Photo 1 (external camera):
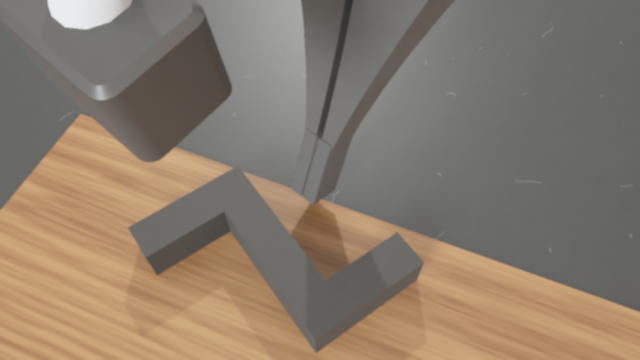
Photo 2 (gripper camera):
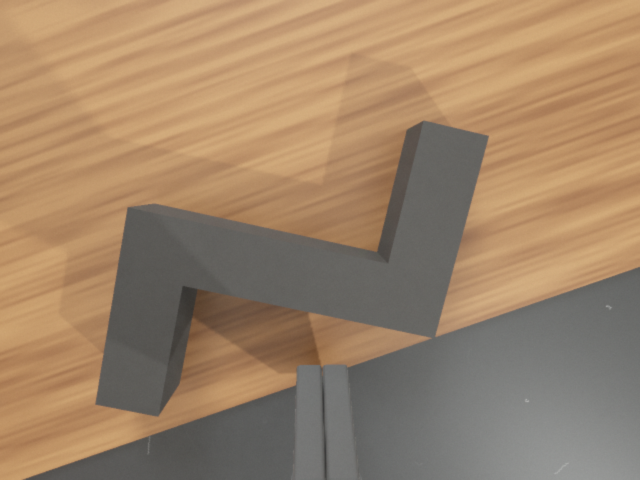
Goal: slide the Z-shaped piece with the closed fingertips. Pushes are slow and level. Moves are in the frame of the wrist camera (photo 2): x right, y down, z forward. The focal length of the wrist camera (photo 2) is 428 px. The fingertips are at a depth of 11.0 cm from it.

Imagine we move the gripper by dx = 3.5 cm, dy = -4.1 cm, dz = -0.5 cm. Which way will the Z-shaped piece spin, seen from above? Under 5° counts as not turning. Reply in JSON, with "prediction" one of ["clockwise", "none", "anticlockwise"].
{"prediction": "anticlockwise"}

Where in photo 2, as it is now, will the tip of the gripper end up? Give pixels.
(465, 226)
